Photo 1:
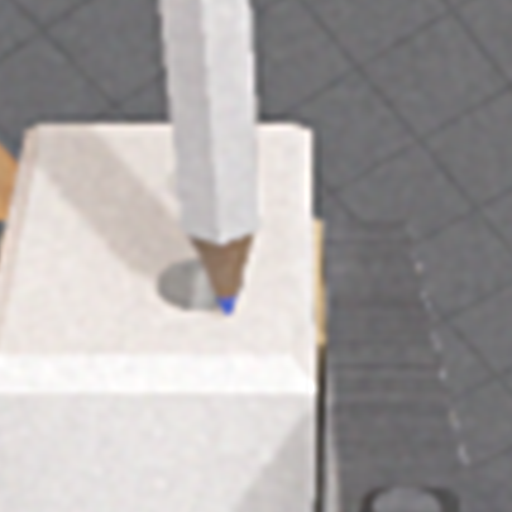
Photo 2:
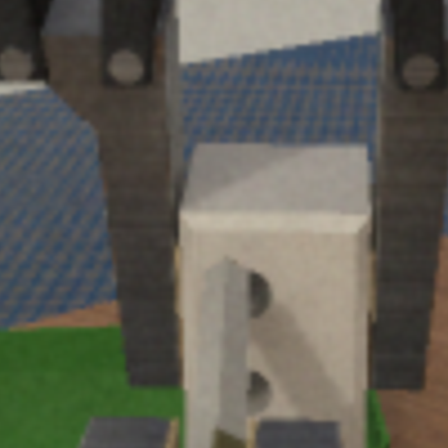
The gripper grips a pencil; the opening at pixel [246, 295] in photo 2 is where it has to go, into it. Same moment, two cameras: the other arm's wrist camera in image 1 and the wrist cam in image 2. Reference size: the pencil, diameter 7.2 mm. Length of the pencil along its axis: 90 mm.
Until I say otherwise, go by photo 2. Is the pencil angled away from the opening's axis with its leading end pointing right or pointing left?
left
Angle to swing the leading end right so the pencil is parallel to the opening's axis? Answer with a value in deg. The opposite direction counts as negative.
+2
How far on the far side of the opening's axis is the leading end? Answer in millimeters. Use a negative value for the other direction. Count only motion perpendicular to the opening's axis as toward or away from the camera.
-6
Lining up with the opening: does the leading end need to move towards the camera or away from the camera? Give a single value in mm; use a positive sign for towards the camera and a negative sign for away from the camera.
-6
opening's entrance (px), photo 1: [200, 284]
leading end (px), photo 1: [228, 313]
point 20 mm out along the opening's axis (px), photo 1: [192, 80]
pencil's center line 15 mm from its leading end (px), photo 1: [217, 159]
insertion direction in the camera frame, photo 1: [0.00, 0.78, 0.62]
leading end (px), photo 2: [228, 259]
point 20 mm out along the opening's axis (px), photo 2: [239, 347]
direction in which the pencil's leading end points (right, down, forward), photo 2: [-0.03, -0.51, 0.86]
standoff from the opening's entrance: 1 mm
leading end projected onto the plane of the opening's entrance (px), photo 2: [228, 255]
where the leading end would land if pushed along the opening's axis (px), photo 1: [228, 327]
